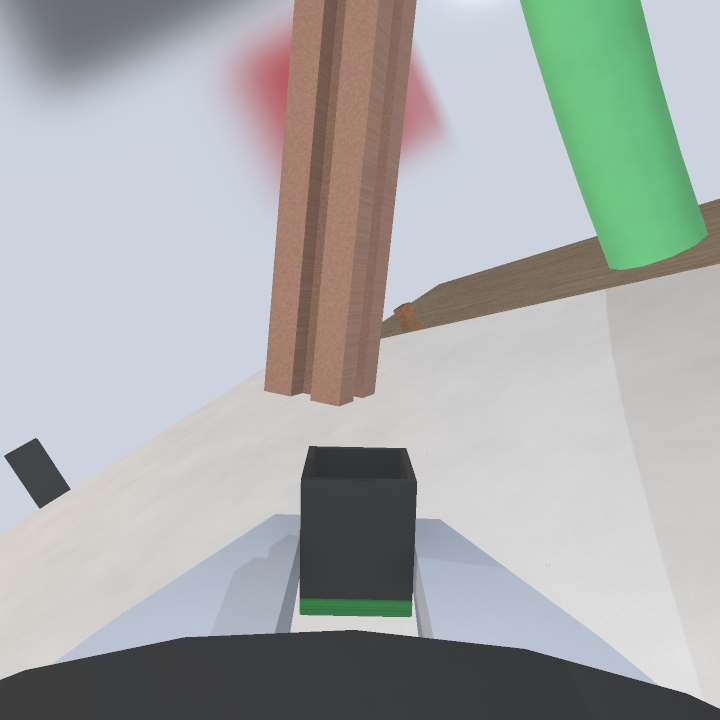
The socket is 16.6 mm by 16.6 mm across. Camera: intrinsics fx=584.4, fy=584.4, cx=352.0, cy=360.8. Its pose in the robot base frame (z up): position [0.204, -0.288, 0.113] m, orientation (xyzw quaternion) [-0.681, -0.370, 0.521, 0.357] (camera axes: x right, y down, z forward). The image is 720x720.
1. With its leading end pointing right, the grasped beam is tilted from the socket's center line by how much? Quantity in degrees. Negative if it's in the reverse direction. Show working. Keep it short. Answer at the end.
Leading end at (321, 392)
50 mm back along its center line: (347, 107)
If it were straight, that would be at (325, 106)
The difference has a component of 22.2 px right
At about 5.84 px/mm, that's 22.2 / 5.84 = 3.8 mm
Its tail end leans asin(3.8 / 50) = 4° that way, so its leading end points left
Answer: -4
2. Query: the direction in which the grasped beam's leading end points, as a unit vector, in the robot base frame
[-0.03, -0.54, -0.84]
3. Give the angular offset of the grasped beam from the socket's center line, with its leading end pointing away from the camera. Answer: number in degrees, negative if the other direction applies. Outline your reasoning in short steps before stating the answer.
If it were straight, the grasped beam would be seen about 79° from end-on
It's seen about 78° from end-on
Its tail end leans 79 - 78 = 1° closer to the camera, so its leading end points farther from the camera
Answer: 1
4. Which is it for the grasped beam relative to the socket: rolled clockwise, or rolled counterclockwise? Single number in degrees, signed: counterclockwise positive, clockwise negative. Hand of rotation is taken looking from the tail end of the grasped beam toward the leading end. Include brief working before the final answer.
Across its leading end, its midline runs from (286, 385) to (357, 399)
Matched to the socket, that would run from (280, 388) to (361, 396)
So it's rolled about 26° clockwise
Answer: -26
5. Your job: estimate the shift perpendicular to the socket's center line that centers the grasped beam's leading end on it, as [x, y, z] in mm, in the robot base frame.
[4.7, 5.6, -3.1]
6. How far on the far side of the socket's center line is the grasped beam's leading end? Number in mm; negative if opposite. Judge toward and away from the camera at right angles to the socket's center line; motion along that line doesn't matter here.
3.6
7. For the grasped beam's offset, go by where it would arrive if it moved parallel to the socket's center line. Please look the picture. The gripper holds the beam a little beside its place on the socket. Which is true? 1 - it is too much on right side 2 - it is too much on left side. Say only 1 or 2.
2
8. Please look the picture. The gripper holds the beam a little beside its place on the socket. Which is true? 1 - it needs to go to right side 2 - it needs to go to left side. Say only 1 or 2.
1
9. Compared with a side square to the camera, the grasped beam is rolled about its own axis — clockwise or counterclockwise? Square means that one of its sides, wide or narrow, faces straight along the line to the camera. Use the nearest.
Clockwise
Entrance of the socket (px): (358, 462)
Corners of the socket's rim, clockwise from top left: (315, 448), (400, 450), (408, 479), (309, 477)
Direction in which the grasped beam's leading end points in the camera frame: [-0.10, 0.98, 0.15]
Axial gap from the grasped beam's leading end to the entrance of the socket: 12.1 mm
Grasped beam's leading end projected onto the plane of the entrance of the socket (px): (320, 455)
